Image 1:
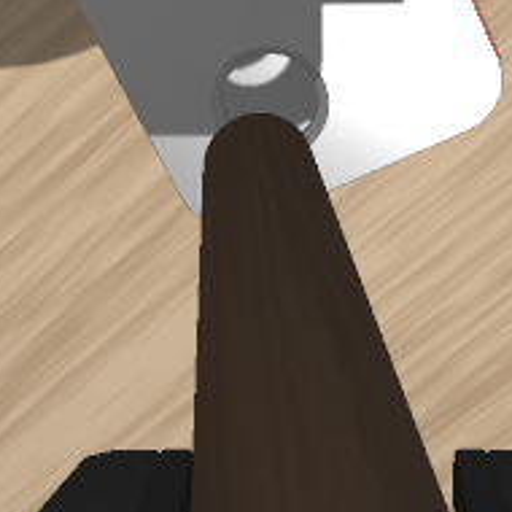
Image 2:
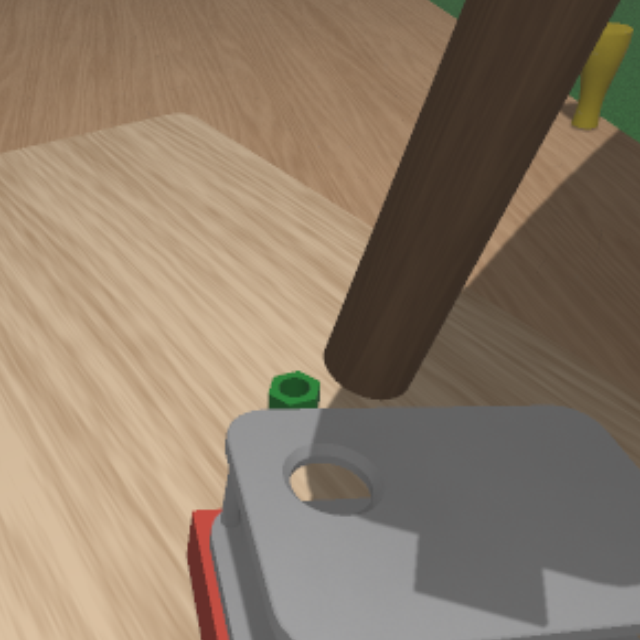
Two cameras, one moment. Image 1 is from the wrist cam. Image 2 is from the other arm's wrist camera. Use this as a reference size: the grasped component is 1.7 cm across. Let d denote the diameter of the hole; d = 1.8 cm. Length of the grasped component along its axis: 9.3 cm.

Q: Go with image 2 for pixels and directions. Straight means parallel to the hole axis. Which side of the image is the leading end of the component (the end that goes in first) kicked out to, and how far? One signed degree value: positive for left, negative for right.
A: 6.7°
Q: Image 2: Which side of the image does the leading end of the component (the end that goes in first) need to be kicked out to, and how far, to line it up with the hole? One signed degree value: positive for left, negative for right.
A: -6.7°
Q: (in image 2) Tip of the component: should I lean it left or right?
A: Right.
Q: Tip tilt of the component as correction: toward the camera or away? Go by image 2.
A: As correction, the tip should be tilted 6.5° toward the camera.
